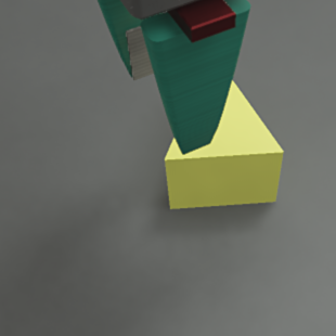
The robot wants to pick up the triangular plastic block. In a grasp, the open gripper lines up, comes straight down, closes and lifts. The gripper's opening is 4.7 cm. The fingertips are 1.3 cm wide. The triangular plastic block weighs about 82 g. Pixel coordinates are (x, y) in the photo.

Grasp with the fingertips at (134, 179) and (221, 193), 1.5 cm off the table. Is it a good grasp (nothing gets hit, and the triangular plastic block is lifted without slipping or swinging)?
No
